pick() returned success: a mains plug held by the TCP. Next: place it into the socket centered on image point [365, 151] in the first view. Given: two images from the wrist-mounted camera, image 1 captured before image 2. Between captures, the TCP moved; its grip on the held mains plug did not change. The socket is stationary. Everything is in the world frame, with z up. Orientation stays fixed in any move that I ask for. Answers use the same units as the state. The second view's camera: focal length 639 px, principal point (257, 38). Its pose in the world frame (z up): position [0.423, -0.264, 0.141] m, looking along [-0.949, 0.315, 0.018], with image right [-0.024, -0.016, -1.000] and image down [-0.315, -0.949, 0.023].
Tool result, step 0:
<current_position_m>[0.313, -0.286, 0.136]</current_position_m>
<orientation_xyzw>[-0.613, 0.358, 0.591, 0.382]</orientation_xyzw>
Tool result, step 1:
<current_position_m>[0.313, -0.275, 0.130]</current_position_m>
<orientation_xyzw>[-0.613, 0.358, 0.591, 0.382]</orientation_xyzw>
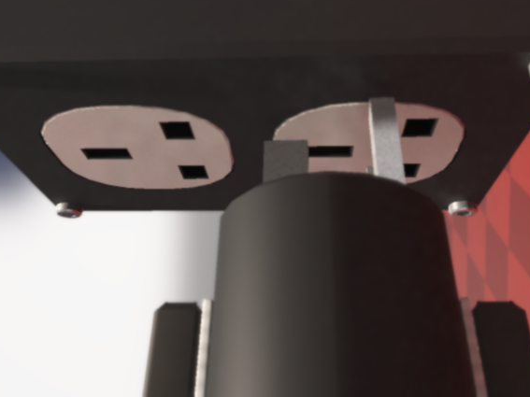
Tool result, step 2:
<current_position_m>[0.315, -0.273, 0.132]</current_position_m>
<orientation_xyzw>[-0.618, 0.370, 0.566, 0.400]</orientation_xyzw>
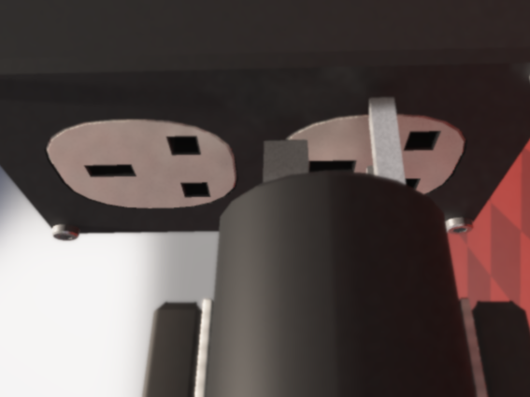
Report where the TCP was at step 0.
[0.313, -0.286, 0.136]
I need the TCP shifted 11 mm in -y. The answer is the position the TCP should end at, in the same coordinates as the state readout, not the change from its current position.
[0.315, -0.284, 0.132]
